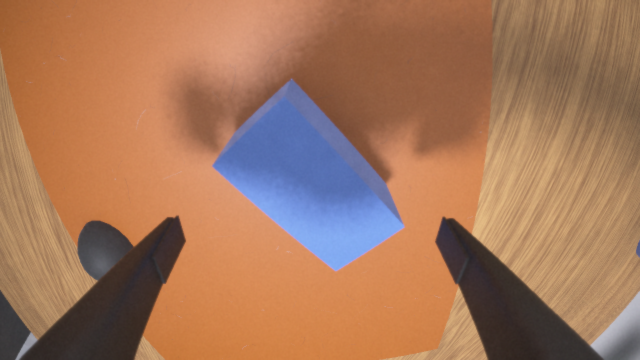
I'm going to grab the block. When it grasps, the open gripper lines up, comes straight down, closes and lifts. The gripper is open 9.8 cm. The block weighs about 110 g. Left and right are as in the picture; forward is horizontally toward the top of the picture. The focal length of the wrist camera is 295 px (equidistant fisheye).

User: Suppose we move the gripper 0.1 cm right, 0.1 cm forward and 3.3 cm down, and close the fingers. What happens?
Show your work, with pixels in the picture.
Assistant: Open fingertips: (209, 184) and (417, 185)
Their height above the table: 2.5 cm
Way in: clear.
The fingers overlap it by 1.5 cm from their tips.
Width at the pads: 5.8 cm
Once gripped, the pads press on it about 20° from head-on.
Weight: about 110 g
Center of mass: (313, 176), 0.2 cm horizontally from the middle of where it's gripped
The pads can hold that.
Answer: It's held firmly, and lifts cleanly.
